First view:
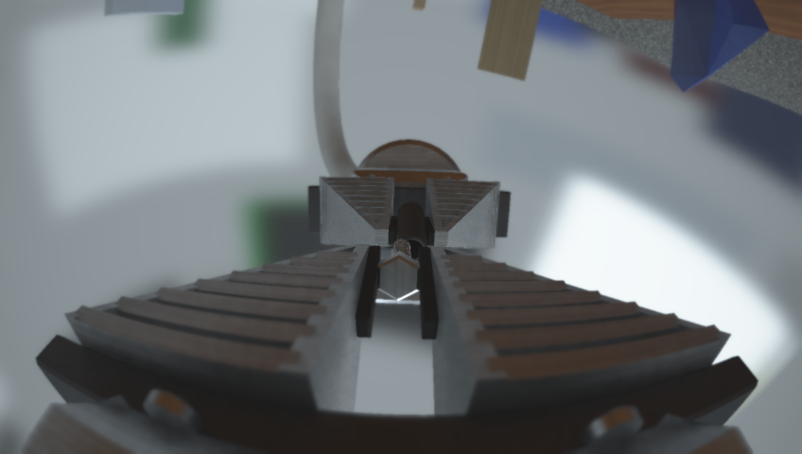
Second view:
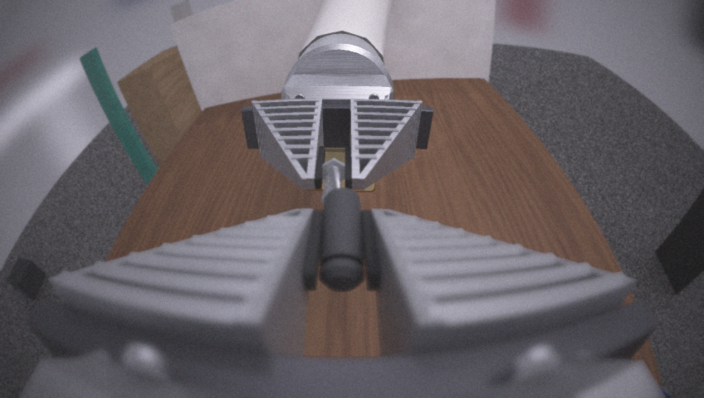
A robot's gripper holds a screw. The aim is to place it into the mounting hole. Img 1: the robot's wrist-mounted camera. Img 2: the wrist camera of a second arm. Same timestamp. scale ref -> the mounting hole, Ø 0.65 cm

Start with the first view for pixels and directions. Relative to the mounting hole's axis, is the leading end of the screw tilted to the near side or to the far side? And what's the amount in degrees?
22° to the far side
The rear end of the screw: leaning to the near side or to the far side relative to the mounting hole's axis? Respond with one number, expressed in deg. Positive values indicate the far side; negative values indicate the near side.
-22
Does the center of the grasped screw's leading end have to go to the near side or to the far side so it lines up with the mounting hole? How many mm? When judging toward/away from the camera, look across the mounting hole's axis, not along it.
1.5 mm to the far side
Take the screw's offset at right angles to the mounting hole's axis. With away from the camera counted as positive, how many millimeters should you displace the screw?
1.5 mm
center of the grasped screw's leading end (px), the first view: (401, 247)
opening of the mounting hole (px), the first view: (411, 249)
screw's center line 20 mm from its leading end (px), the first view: (399, 264)
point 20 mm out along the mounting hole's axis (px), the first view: (412, 296)
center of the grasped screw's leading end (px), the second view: (331, 201)
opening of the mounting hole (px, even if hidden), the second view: (342, 200)
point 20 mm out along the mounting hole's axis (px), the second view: (342, 155)
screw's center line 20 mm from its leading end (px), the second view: (333, 178)
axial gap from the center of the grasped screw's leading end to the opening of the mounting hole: 1.0 mm
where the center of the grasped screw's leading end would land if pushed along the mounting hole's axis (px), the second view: (330, 204)
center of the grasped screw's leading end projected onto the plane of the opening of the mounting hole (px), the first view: (401, 245)
